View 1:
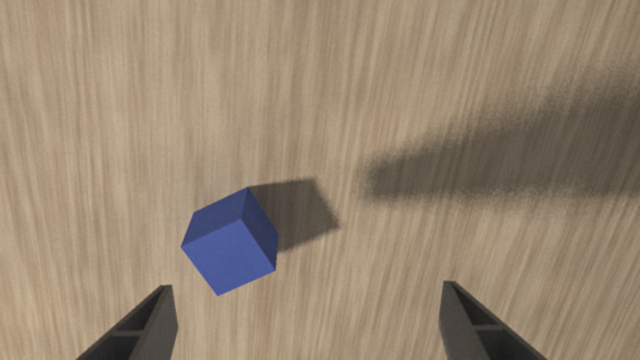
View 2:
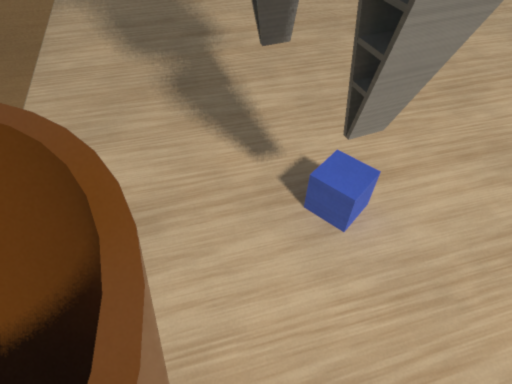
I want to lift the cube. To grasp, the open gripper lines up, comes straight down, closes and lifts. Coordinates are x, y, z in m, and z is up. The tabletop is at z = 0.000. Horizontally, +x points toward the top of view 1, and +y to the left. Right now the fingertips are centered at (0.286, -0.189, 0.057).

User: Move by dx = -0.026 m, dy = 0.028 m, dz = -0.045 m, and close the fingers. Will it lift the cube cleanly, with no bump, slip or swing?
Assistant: No
